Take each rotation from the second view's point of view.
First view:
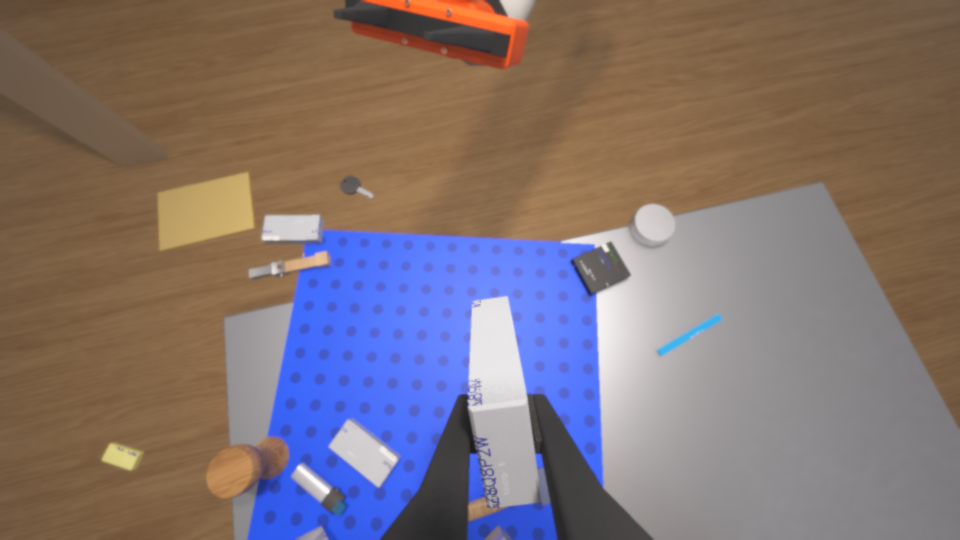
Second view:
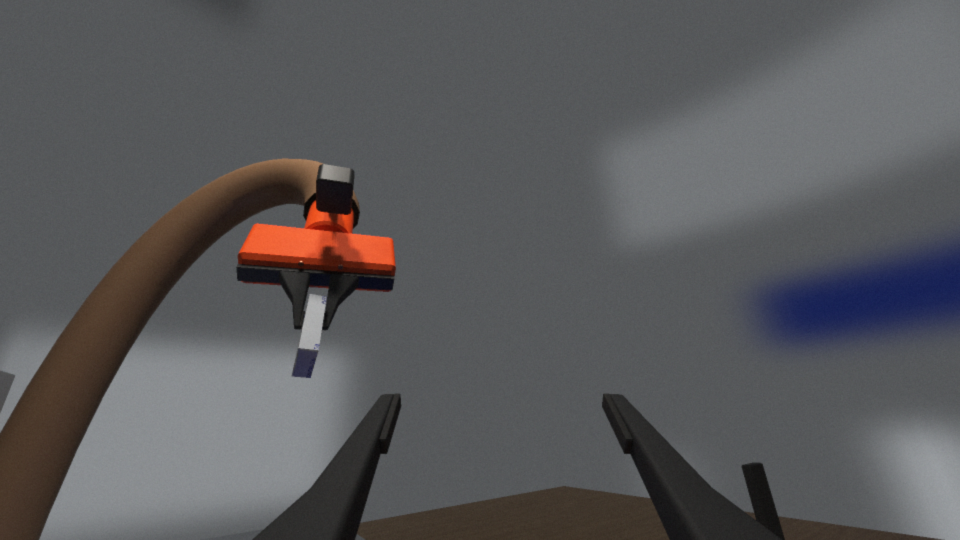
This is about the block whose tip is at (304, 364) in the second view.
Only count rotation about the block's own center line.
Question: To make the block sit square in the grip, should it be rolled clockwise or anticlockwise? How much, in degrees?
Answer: 9 degrees anticlockwise
